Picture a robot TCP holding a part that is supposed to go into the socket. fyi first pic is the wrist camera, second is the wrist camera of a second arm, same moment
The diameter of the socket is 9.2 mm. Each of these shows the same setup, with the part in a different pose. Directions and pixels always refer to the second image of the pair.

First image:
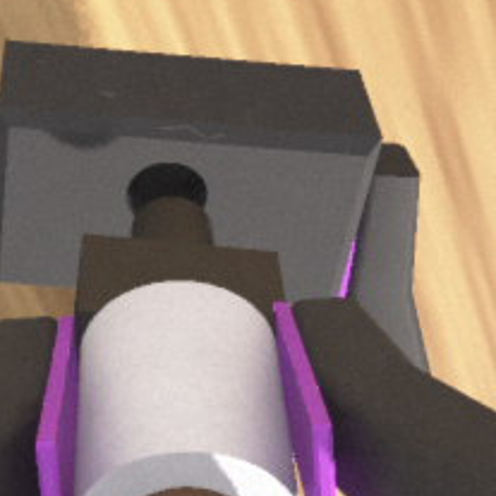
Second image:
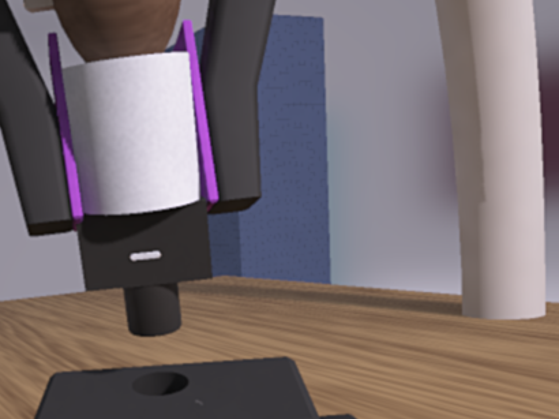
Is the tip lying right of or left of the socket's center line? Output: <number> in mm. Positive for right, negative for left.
0
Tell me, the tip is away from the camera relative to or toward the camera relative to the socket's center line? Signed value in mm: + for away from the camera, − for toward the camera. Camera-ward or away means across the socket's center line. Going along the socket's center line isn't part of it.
2
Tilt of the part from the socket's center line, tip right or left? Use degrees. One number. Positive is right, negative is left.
1

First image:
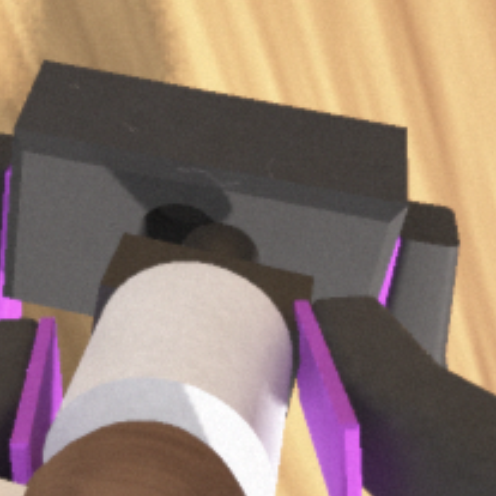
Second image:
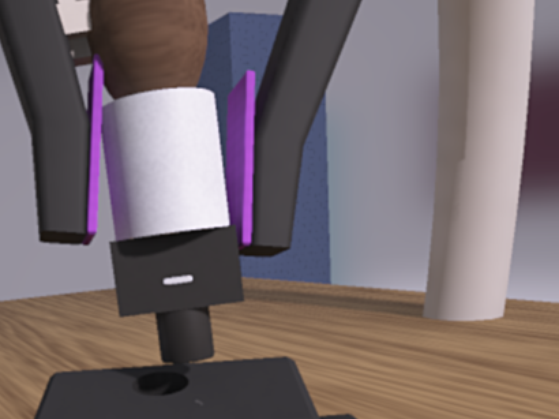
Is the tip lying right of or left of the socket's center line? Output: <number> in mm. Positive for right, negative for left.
5
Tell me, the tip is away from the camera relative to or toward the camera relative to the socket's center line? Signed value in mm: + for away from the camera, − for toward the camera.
1
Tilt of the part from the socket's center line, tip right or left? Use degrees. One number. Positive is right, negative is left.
3
